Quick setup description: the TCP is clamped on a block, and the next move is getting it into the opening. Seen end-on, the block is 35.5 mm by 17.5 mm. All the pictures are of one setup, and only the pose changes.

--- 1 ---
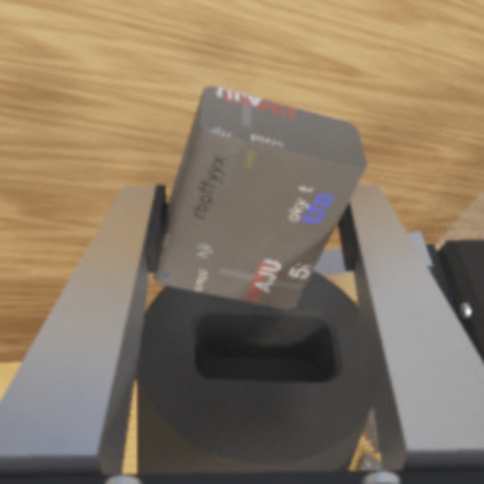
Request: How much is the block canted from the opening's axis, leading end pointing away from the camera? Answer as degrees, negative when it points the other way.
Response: -2
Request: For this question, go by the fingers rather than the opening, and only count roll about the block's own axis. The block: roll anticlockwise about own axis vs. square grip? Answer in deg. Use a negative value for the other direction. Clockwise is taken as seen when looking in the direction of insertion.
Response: 0
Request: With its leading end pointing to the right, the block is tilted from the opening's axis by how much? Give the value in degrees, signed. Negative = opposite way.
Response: -11
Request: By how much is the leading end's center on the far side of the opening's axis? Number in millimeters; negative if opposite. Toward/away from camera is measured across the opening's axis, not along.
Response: -12.4
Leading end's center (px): x=225, y=270
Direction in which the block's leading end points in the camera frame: [-0.31, 0.78, 0.55]

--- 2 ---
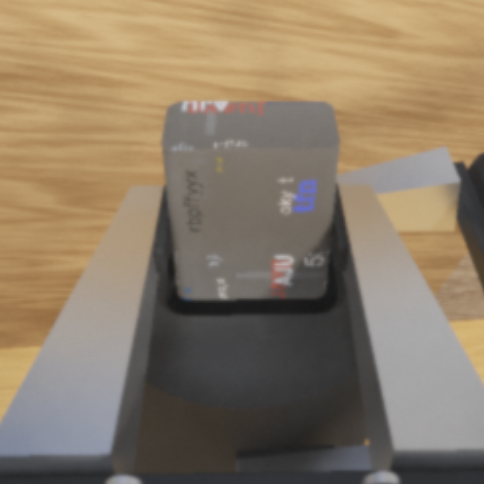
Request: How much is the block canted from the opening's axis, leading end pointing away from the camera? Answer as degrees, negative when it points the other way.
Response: 0
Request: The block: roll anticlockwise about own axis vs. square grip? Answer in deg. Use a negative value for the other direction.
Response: 0
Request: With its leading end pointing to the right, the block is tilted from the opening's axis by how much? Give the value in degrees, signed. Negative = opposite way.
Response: 0
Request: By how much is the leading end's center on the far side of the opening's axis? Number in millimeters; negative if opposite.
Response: 0.0
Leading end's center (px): x=251, y=271
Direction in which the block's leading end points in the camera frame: [-0.01, 0.80, 0.60]

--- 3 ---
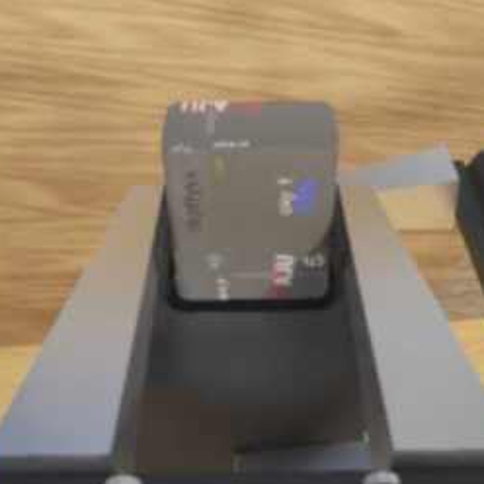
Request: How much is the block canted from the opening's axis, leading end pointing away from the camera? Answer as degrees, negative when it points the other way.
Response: 0
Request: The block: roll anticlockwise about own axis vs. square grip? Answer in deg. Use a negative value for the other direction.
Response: 0
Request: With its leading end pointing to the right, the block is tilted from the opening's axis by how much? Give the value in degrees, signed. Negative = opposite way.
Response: 0
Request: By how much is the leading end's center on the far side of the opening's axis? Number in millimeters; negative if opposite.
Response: -1.0
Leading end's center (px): x=252, y=271
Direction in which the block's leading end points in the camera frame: [0.00, 0.79, 0.61]

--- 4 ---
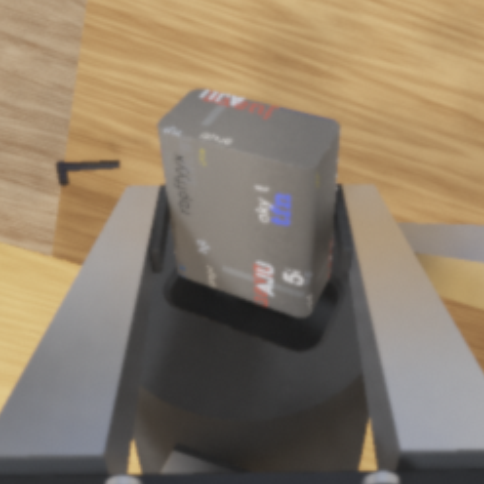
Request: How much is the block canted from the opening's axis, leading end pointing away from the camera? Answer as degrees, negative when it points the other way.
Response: 0
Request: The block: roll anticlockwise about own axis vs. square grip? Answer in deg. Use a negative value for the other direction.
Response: -26
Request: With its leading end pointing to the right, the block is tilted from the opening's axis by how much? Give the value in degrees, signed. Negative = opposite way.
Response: +1
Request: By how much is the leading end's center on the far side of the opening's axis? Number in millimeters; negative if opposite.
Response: -2.1
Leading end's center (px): x=253, y=270
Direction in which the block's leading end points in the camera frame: [0.02, 0.79, 0.61]

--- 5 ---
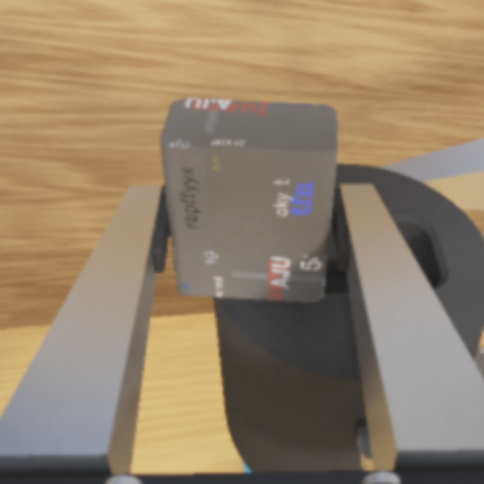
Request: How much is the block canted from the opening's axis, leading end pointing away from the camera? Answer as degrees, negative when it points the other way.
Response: -2
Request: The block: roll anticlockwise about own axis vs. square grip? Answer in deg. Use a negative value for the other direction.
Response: -5
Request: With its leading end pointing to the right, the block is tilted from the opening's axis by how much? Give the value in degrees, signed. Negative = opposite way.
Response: -1
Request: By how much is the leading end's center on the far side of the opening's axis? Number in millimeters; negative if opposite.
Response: -11.1
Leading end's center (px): x=251, y=271
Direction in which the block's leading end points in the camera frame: [-0.01, 0.80, 0.60]
